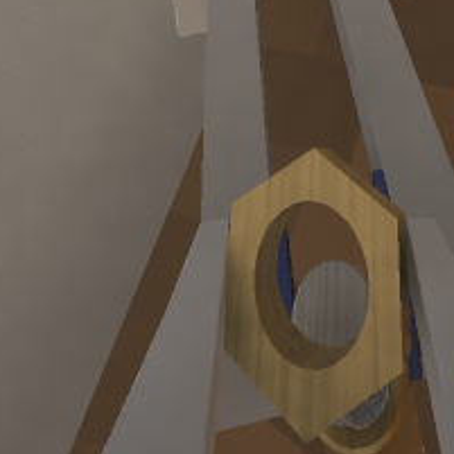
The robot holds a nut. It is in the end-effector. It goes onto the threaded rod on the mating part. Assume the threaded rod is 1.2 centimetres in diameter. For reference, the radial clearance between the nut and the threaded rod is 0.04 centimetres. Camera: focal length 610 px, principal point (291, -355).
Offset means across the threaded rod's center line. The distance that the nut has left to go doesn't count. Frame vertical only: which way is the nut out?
Toward the top

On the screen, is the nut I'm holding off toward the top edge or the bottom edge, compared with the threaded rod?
top

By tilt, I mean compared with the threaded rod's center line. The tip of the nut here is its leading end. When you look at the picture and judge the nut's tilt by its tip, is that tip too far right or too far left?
The tip is too far right.

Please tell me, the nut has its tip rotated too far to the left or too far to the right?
Too far to the right.

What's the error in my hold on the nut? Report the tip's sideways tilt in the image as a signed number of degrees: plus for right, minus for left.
5°

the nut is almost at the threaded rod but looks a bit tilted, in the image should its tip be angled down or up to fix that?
its tip should be angled down.

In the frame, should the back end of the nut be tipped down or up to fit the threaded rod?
up

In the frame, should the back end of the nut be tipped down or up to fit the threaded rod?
up
